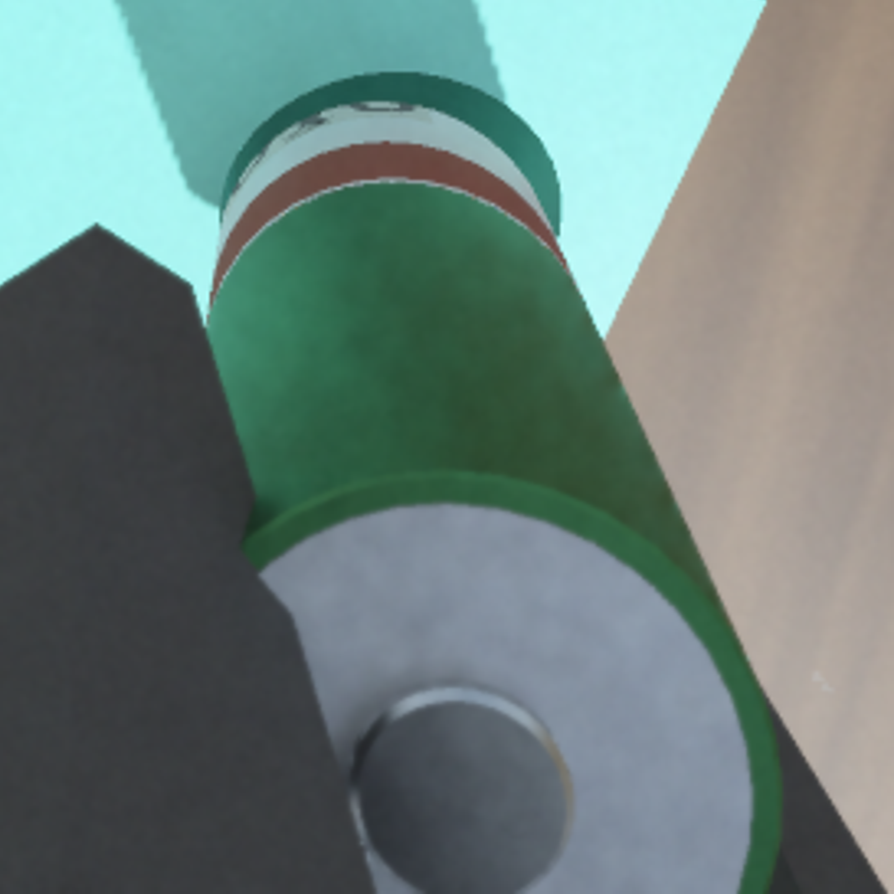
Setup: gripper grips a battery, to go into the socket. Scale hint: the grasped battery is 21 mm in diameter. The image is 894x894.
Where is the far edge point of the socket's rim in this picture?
(418, 351)

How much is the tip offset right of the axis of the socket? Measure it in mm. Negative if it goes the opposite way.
-1

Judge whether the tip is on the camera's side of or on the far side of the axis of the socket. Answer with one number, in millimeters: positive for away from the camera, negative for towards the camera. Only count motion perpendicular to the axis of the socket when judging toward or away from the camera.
1

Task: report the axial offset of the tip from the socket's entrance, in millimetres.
4

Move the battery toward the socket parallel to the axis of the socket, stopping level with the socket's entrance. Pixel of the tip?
(376, 228)

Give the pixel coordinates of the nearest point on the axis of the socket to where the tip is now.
(397, 254)

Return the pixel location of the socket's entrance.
(389, 216)

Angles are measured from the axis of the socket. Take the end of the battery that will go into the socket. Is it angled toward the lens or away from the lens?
Away from the lens

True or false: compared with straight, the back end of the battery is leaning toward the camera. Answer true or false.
true

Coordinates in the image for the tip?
(384, 265)

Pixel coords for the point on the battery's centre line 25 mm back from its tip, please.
(401, 384)
